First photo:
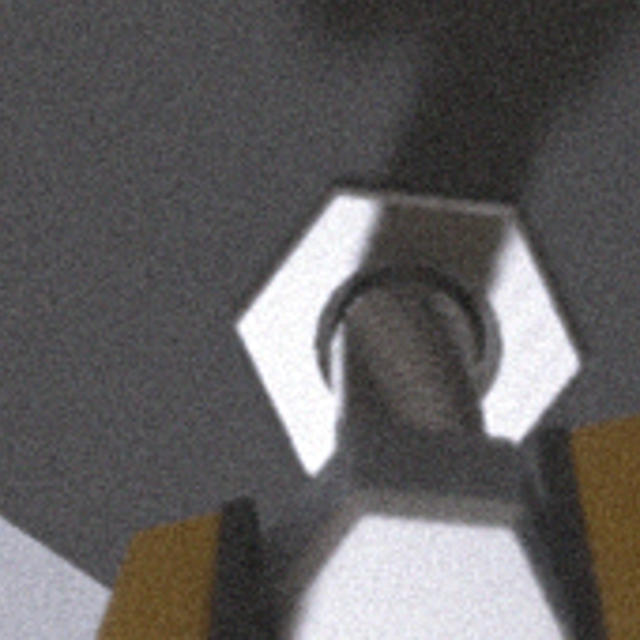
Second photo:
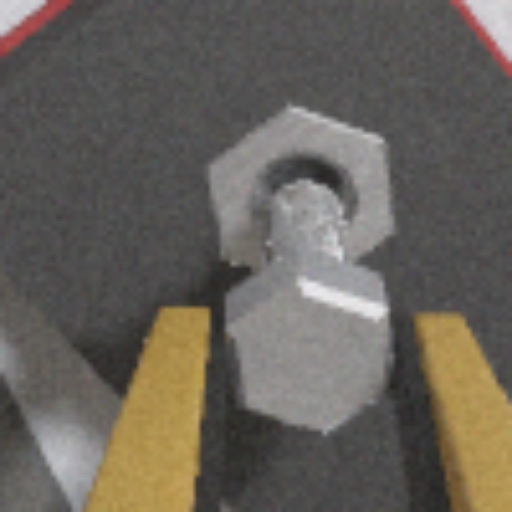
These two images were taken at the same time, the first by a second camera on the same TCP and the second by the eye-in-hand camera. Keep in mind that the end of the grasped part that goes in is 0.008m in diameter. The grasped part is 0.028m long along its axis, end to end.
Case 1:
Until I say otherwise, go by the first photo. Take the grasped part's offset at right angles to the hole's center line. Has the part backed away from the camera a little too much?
No

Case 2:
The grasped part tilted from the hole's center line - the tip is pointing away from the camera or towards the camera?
away

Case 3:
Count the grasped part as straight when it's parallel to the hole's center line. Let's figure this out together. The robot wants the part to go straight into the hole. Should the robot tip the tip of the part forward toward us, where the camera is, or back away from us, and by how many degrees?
Forward toward us, 2.1 degrees.

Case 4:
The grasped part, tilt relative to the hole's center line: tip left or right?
left

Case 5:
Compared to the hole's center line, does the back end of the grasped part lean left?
no
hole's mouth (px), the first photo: (408,345)
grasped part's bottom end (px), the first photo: (404,346)
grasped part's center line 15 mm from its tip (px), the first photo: (414,485)
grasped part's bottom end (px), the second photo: (303,217)
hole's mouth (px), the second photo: (302,202)
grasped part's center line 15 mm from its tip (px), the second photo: (307,287)
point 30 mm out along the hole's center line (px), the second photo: (332,348)
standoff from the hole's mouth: 1.7 mm
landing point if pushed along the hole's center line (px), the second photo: (302,210)
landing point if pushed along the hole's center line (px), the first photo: (405,331)
